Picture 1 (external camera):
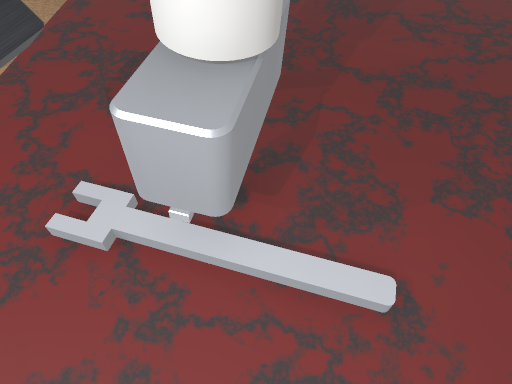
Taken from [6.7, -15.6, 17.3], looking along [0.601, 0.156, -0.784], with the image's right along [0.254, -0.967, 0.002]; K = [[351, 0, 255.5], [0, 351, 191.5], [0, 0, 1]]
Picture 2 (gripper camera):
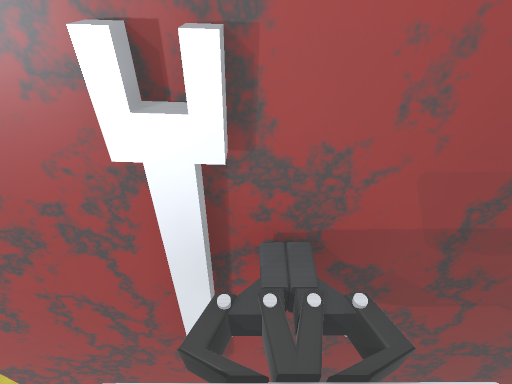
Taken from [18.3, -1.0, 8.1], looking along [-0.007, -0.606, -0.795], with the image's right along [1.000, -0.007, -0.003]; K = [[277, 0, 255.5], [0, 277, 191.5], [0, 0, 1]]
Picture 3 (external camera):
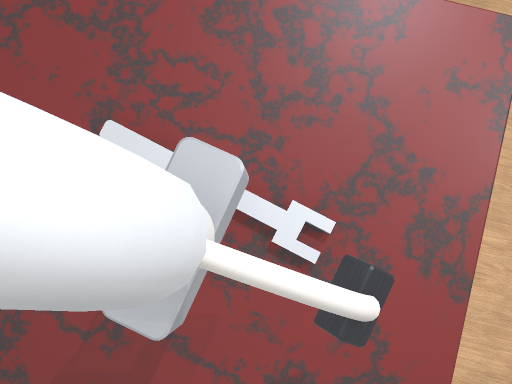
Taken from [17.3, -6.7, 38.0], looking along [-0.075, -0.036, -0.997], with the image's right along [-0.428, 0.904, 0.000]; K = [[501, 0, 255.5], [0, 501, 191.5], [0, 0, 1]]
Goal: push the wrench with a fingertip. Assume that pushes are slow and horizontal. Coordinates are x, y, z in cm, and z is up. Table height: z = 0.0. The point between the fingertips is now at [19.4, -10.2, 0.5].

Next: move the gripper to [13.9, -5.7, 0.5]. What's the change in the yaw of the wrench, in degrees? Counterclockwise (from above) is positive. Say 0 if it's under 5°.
18
